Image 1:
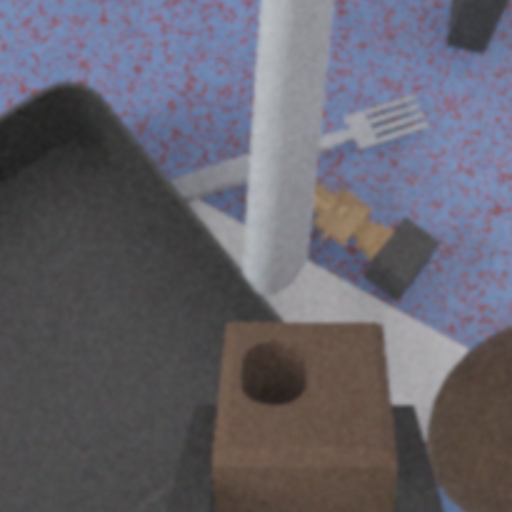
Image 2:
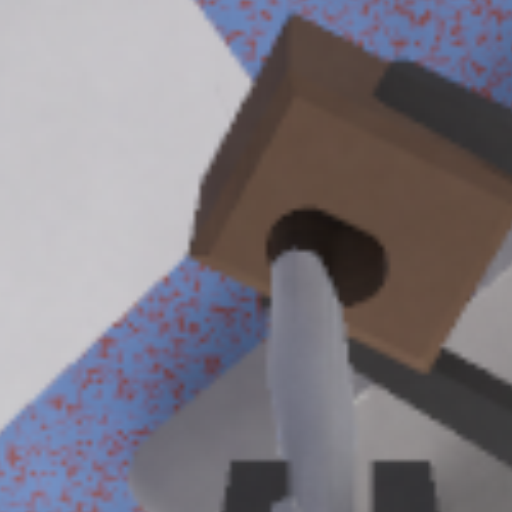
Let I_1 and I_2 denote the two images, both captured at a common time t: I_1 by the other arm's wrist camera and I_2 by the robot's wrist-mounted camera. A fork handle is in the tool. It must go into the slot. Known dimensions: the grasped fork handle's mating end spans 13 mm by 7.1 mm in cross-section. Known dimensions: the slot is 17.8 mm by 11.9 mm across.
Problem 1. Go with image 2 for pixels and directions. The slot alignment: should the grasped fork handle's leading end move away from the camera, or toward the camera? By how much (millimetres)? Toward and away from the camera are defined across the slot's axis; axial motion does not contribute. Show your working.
Image 2: leading end at (306, 288), slot at (327, 257)
Image 1: leading end at (273, 284), slot at (274, 372)
Let g be the gap along the axis, d the offset away from image 2's camera, and s the offset to the right in image 2
s ≈ -2.8 mm
In image 2 it looks 4.0 mm out along the axis: 0.33 g + 0.94 d + 0.01 s = 4.0
In image 1 it looks 15.2 mm out along the axis: 0.75 g - 0.28 d - 0.59 s = 15.2
Solving: g = 17.4 mm, d = -1.8 mm
=> away, 1.8 mm
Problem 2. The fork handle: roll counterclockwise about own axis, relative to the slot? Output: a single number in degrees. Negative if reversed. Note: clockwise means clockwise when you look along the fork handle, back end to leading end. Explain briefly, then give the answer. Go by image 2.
Across its leading end, its midline runs from (291, 294) to (321, 282)
Matched to the slot, that would run from (298, 302) to (313, 274)
So it's rolled about 39° clockwise
=> -39
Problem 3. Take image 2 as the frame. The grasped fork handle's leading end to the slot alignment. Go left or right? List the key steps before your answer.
Leading end at (306, 288), slot at (327, 257)
Gap along the axis ≈ 17.3 mm
Pushed straight in, it lands at (306, 245)
Its miss has a component of 20.4 px left
Scale that way ≈ 7.17 px/mm
Offset = 20.4 / 7.17 = 2.8 mm
=> right
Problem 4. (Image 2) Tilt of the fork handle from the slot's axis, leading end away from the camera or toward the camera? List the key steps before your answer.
If it were straight, the fork handle would be seen about 20° from end-on
It's seen about 15° from end-on
Its back end leans 20 - 15 = 5° toward the camera, so its leading end points away from the camera
=> away
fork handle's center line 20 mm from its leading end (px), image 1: (282, 183)
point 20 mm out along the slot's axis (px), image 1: (272, 283)
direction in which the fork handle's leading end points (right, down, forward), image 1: [-0.09, 0.87, 0.49]
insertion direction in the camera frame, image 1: [0.00, 0.86, 0.51]
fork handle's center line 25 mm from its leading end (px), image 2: (309, 343)
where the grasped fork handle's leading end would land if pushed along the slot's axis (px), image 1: (275, 360)
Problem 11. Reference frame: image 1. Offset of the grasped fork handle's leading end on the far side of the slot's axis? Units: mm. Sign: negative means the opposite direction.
3.3
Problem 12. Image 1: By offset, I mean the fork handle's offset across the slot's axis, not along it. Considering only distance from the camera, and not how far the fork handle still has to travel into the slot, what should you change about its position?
Move it closer to the camera
